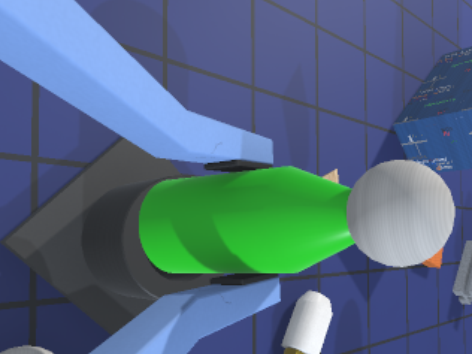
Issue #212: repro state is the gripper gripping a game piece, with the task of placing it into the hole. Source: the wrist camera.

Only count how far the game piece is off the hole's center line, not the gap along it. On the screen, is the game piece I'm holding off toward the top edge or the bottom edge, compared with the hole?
top
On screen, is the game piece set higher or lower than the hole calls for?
higher
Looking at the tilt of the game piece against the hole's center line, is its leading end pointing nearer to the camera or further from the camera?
nearer
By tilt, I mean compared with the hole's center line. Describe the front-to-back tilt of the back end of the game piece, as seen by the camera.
Leaning away from the camera
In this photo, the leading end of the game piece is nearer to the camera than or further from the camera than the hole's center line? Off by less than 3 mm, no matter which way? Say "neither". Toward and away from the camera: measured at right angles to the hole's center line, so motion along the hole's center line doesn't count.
nearer
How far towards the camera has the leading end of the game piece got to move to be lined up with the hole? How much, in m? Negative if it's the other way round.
-0.014
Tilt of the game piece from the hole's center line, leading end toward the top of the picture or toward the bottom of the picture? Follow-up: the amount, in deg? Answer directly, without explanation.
down, 0.6 degrees
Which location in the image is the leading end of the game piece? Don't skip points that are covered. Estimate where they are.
x=174, y=226
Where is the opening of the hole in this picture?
x=183, y=238
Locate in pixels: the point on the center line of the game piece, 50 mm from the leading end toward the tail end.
x=349, y=216
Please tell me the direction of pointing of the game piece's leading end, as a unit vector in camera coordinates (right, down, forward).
[-0.90, 0.05, 0.44]
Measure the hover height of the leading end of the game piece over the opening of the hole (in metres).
0.018 m
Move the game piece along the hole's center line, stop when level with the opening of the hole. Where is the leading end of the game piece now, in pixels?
x=140, y=228
